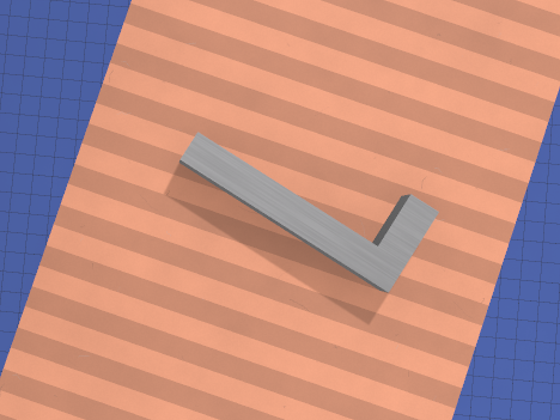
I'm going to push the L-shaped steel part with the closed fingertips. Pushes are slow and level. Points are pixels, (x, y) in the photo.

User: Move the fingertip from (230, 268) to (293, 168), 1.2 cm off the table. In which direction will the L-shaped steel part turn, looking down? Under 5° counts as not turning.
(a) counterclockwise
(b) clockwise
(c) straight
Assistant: b
